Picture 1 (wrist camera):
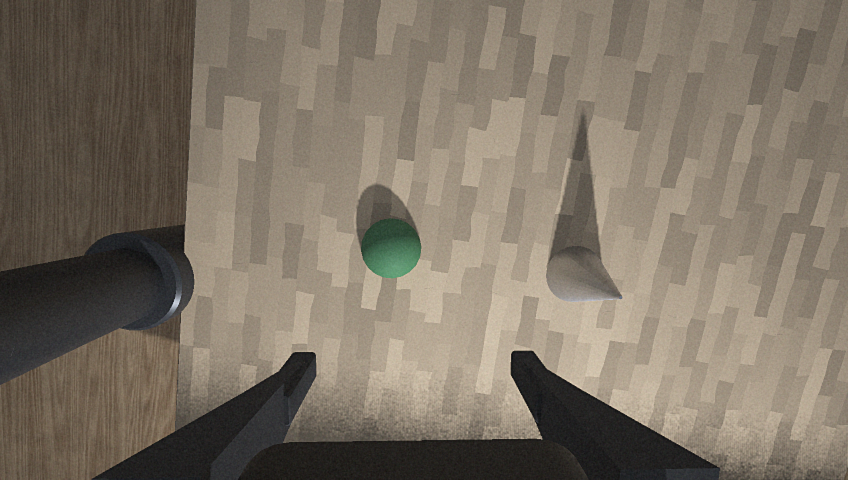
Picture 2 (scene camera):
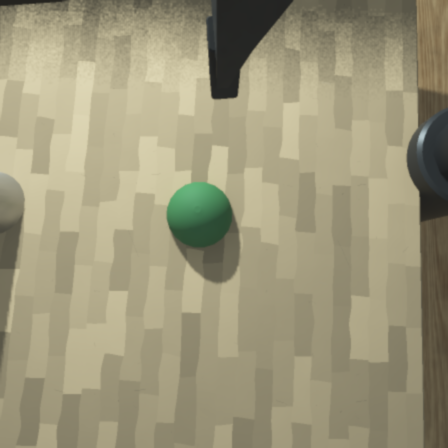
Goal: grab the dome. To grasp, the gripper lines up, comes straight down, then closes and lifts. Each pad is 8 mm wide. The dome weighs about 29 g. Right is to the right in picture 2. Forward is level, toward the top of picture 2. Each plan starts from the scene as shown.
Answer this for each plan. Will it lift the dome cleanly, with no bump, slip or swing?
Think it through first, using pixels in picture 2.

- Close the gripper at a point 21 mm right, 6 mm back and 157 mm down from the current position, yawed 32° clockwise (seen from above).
Open fingertips: (151, 178) and (238, 222)
Their height above the table: 35 mm
Way in: clear.
Between the pads: nothing. They close 6 mm short of it.
Answer: No.

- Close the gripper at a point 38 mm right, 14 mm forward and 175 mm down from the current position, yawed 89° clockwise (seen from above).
Open fingertips: (212, 136) and (221, 225)
Their height above the table: 16 mm
Way in: a finger hits the dome at (215, 226).
Answer: No.
